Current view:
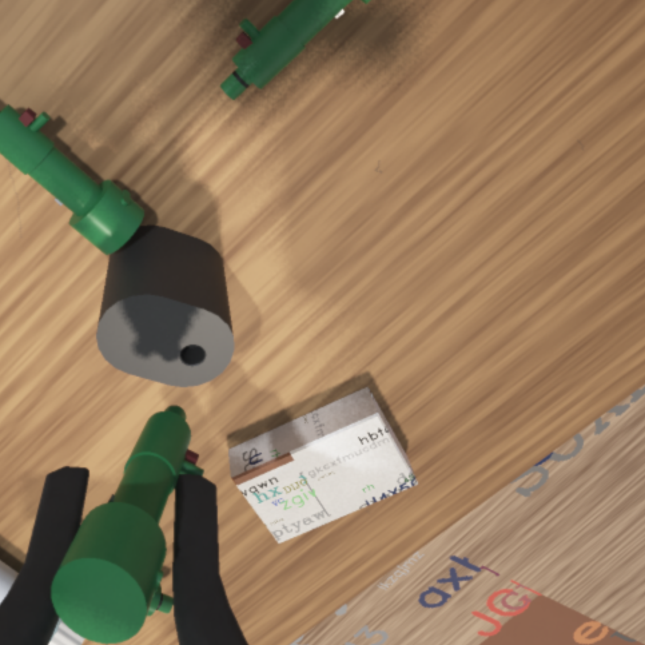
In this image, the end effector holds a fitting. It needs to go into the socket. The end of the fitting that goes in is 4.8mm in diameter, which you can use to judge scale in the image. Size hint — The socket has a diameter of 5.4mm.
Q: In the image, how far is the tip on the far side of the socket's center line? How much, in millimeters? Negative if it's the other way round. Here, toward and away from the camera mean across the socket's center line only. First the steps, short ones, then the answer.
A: Tip at [175, 415], socket at [192, 355]
Gap along the axis ≈ 11.5 mm
Pushed straight in, it lands at [175, 376]
Its miss has a component of 20.4 px away from the camera
Scale that way ≈ 3.64 px/mm
Offset = 20.4 / 3.64 = 5.6 mm
So: +5.6
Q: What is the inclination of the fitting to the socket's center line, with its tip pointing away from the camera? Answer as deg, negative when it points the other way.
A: +11
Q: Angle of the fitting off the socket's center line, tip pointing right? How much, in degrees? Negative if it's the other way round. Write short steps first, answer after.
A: Tip at [175, 415]
30 mm back along its center line: [131, 520]
If it were straight, that would be at [176, 550]
The difference has a component of 43.5 px left
At about 6.16 px/mm, that's 43.5 / 6.16 = 7.1 mm
Its back end leans asin(7.1 / 30) = 14° that way, so its tip points right
So: +14
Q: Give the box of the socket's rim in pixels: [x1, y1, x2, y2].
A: [180, 345, 205, 365]
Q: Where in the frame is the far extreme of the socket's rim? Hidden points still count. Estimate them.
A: [192, 365]
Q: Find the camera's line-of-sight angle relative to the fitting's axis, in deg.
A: 35 deg
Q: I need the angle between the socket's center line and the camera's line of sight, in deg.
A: 39 deg
